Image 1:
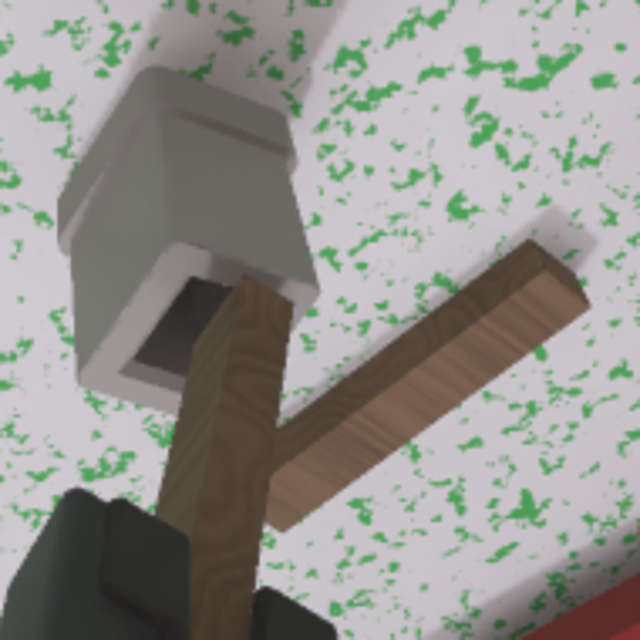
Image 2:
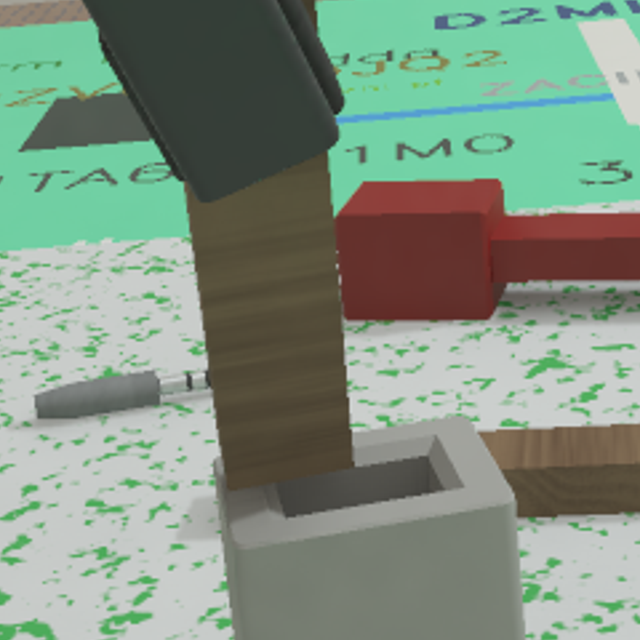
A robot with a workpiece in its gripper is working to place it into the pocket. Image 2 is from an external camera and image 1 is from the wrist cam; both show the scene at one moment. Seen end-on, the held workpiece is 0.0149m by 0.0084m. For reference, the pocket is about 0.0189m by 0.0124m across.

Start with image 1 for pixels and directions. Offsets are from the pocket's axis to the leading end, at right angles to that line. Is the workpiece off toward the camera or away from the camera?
toward the camera
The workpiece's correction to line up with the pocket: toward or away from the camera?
Away
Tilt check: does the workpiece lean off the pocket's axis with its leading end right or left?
Right
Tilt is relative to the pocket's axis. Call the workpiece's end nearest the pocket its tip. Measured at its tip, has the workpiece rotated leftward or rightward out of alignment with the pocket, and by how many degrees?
Rightward, 14°
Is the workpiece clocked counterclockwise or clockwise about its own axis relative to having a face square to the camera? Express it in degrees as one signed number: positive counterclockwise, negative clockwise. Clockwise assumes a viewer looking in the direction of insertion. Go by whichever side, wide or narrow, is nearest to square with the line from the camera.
-21
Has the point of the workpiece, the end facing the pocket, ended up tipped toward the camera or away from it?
Away from it
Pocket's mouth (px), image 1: (198, 339)
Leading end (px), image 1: (244, 322)
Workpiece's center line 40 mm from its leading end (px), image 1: (203, 535)
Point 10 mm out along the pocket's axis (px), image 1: (206, 394)
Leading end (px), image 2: (286, 456)
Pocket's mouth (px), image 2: (358, 475)
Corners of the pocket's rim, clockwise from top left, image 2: (272, 467), (425, 442), (447, 484), (285, 511)
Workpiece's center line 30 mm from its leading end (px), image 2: (263, 254)
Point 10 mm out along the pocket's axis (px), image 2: (350, 397)
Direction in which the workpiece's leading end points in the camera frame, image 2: [0.03, 0.83, 0.55]
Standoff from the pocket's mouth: 2.5 mm
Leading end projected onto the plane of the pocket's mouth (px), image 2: (288, 476)
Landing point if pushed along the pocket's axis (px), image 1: (241, 309)
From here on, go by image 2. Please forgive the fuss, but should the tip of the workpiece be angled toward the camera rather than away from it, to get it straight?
Yes
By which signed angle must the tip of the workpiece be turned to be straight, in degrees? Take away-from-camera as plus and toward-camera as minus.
-19°
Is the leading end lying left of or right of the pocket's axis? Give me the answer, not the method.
Left
